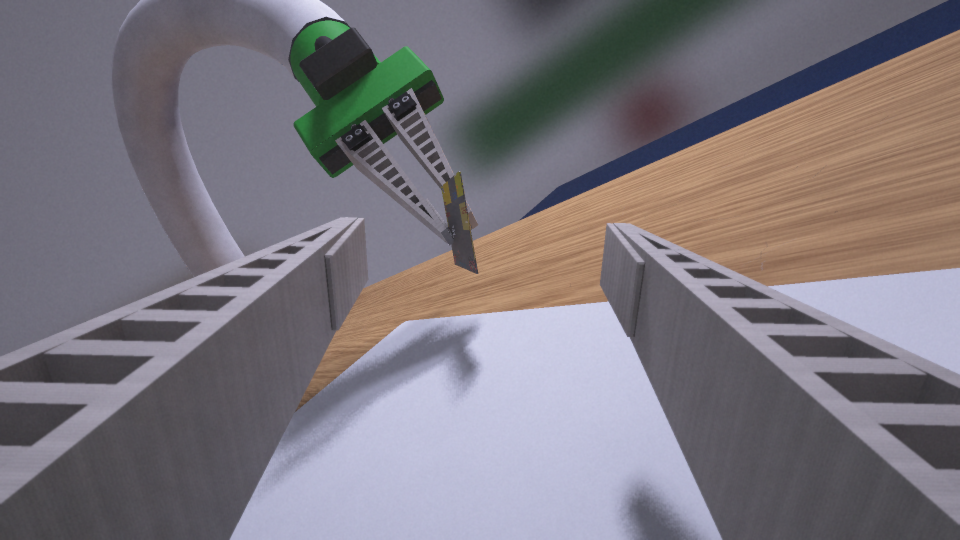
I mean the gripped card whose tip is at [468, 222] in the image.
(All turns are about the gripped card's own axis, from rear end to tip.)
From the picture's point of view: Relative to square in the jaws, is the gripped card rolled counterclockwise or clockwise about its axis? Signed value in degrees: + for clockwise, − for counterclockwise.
25
